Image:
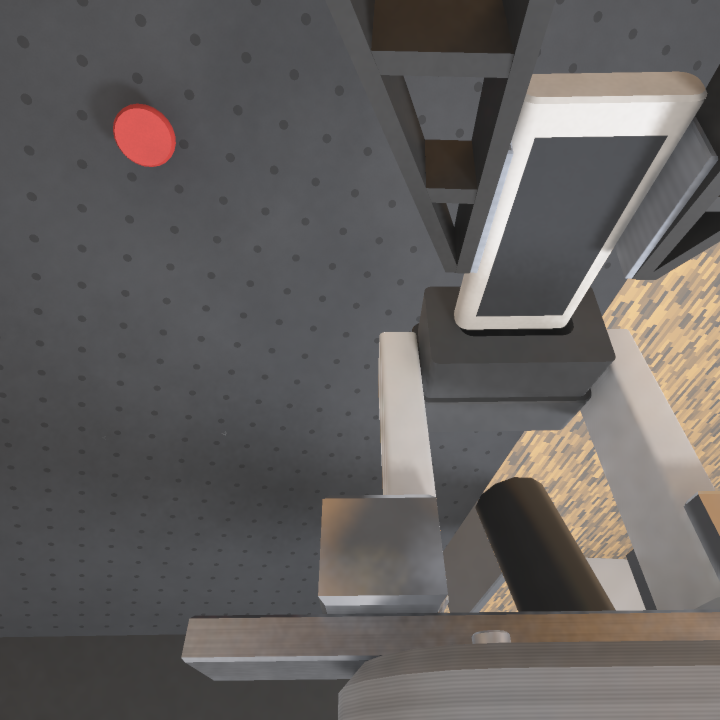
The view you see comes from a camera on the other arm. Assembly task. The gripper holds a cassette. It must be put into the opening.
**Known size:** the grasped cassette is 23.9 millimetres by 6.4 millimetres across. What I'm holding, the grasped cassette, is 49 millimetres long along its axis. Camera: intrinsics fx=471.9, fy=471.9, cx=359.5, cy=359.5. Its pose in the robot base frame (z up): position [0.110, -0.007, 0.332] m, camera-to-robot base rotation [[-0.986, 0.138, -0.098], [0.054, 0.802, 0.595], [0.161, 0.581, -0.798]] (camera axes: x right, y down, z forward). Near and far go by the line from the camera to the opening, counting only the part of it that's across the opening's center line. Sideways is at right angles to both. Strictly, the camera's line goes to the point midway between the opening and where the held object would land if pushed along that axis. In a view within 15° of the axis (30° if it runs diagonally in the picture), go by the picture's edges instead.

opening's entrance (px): x=515, y=322
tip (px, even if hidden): x=509, y=318
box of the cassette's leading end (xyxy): [456, 307, 563, 328]
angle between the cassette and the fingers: 0°
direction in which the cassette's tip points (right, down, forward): [0.01, 0.52, 0.85]
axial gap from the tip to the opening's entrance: 0.9 mm
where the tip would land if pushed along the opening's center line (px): x=508, y=320

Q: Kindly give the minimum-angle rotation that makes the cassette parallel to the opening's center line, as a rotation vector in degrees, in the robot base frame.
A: [0, 0, 0]

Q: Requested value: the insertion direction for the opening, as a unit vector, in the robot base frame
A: [-0.02, 0.93, -0.38]

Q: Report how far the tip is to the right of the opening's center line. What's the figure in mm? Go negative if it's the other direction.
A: -1.5

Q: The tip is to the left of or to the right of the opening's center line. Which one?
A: left

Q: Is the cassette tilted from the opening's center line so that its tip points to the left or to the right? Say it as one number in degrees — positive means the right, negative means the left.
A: 0

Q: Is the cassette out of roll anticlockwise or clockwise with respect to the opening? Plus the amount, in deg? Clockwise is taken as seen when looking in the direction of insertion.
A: 0°

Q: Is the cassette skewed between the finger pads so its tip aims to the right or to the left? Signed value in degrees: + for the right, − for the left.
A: 0

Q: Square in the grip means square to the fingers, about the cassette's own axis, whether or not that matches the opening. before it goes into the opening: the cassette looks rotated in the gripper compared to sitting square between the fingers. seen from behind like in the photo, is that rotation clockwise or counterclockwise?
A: counterclockwise

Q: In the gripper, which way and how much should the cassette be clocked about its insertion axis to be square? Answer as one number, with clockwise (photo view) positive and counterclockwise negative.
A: 4°
